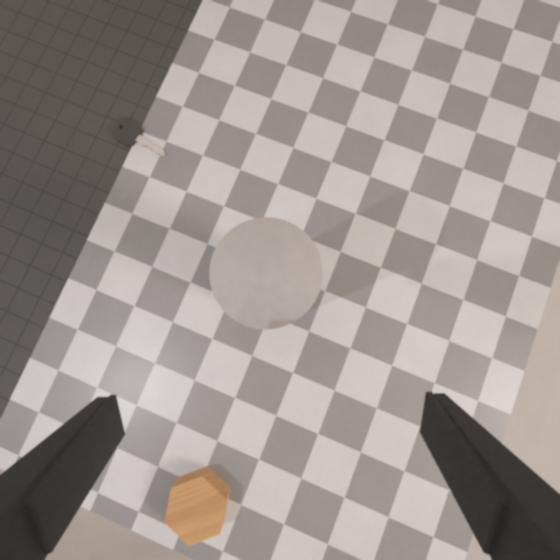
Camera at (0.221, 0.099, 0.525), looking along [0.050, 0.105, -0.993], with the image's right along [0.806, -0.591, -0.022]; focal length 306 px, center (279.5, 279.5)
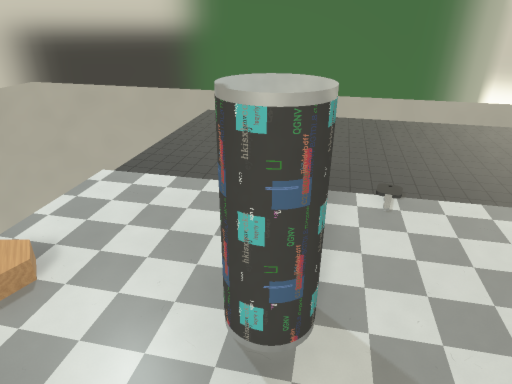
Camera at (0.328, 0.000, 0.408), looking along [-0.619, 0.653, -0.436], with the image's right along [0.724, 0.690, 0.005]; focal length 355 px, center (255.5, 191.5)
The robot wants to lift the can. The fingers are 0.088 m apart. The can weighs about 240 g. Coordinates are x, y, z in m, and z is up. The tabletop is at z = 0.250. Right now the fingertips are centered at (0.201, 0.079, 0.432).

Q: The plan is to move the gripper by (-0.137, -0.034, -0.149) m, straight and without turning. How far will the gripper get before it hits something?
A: All the way
